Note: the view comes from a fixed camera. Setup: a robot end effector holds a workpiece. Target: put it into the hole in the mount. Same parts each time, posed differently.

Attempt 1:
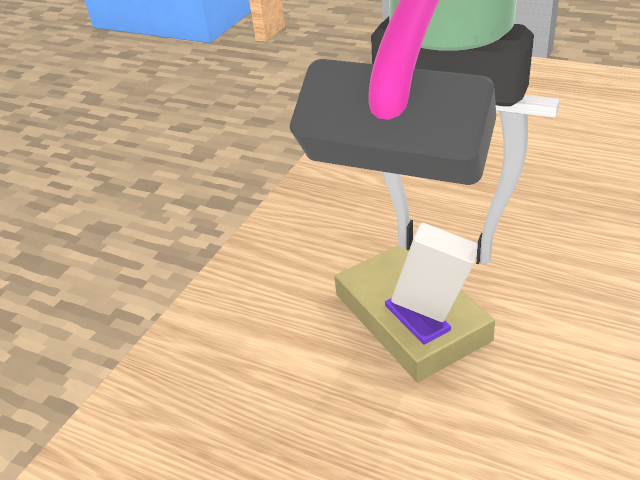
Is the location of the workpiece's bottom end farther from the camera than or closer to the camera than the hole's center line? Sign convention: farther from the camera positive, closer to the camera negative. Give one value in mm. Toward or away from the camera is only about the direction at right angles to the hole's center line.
1

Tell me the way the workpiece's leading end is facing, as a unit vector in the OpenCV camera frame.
[-0.09, 0.54, 0.84]

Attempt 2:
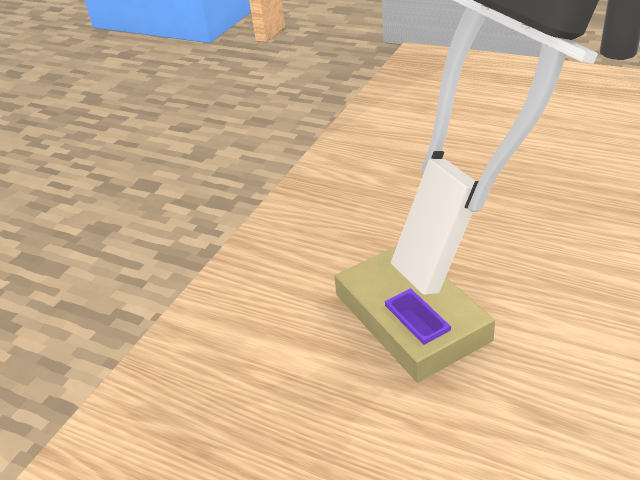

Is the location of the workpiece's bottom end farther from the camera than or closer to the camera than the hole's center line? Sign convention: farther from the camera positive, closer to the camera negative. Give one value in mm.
2

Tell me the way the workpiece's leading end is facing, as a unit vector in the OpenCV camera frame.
[-0.26, 0.85, 0.46]

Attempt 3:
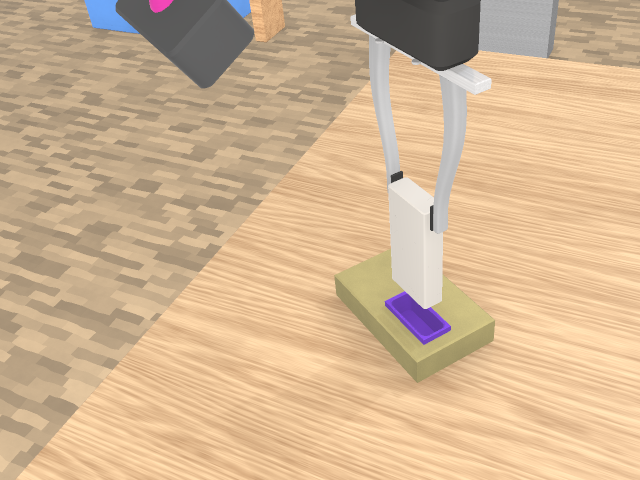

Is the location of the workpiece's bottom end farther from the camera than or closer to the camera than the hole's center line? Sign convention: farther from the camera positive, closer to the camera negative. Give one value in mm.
0

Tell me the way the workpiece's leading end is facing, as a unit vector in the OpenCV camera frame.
[0.10, 0.77, 0.63]

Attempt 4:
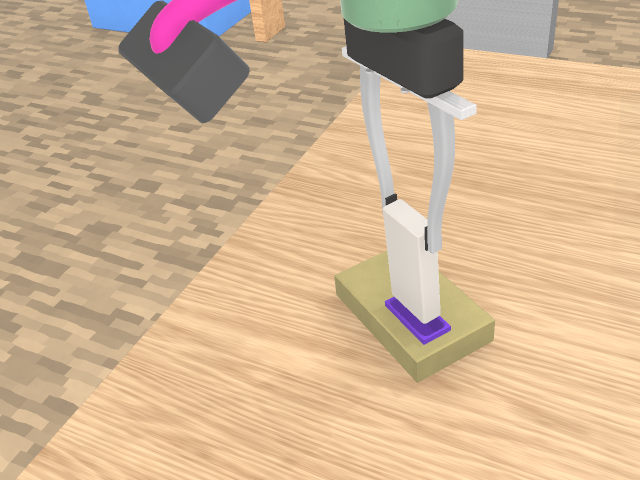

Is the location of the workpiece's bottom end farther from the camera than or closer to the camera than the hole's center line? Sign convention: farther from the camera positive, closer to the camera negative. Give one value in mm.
6

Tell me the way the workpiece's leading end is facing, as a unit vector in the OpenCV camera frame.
[0.14, 0.75, 0.65]

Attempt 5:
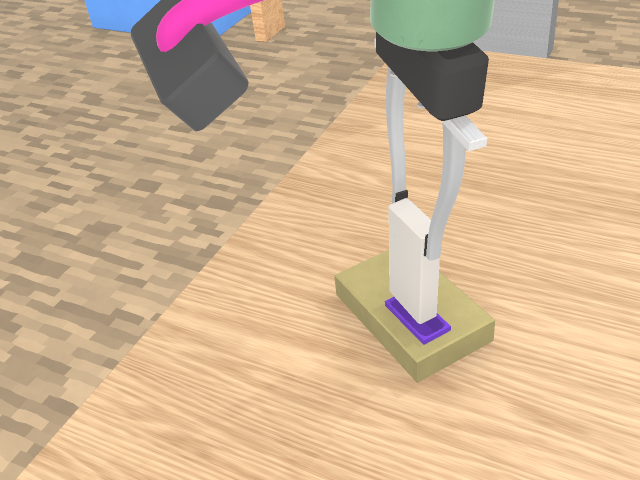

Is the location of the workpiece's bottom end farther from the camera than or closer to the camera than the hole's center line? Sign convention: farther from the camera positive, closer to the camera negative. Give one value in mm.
6

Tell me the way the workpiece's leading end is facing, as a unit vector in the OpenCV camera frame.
[0.07, 0.73, 0.67]

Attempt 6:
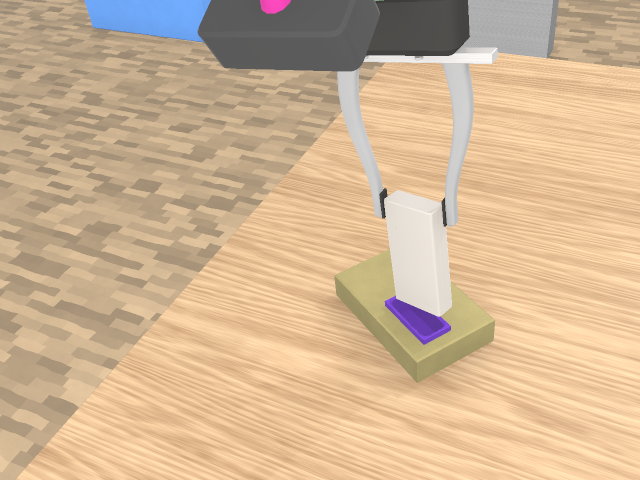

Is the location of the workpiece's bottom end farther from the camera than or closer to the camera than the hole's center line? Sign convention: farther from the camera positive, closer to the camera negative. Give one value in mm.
-1

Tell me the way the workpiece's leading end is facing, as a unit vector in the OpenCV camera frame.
[0.16, 0.84, 0.52]

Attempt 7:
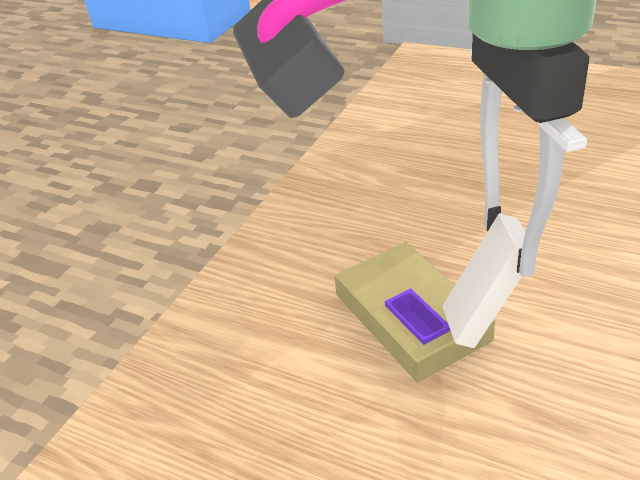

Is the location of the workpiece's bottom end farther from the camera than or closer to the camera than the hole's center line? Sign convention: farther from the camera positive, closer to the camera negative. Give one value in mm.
-20

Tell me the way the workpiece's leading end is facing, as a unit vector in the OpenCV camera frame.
[-0.37, 0.79, 0.49]

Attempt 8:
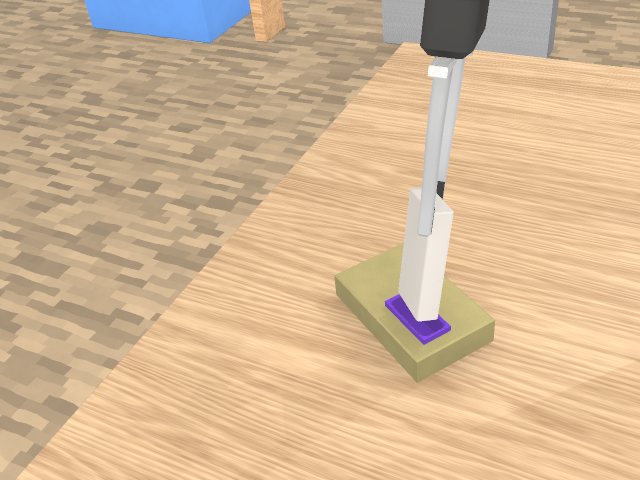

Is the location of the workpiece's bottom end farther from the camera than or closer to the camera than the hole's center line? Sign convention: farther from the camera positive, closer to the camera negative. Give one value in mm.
-5

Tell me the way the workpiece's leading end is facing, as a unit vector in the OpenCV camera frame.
[-0.05, 0.88, 0.47]
